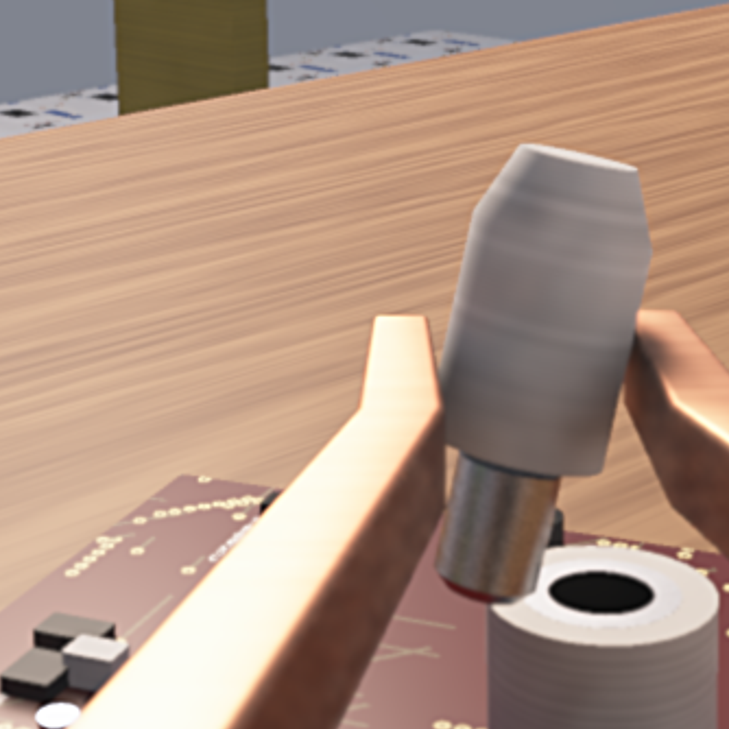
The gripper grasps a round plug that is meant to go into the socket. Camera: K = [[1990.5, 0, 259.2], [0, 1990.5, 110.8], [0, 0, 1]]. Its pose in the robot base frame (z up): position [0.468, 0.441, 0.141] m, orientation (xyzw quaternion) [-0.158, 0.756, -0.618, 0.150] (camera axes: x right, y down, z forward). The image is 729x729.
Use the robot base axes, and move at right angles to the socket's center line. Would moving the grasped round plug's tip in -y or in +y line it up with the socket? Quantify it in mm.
11.5 mm -y

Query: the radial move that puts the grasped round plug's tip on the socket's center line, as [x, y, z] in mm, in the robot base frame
[-8.2, -11.5, 0.0]

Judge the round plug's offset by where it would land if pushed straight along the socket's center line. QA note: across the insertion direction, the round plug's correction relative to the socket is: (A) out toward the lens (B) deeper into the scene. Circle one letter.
B

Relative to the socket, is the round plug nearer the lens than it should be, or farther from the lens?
Nearer

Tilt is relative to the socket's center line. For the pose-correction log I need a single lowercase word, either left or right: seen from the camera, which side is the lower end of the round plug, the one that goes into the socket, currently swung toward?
left

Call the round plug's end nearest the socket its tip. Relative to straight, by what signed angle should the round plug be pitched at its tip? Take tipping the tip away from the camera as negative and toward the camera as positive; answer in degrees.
-8°

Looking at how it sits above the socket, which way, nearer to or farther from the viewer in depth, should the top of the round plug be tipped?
Toward the viewer

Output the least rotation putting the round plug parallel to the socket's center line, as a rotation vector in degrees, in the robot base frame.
[-12, 10, 0]
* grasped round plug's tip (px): (481, 592)
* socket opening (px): (600, 592)
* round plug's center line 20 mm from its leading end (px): (527, 384)
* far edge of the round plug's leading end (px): (481, 581)
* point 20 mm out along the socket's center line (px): (601, 396)
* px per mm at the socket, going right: 10.5
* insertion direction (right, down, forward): [0.03, 0.98, 0.19]
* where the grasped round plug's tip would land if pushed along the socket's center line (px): (482, 628)
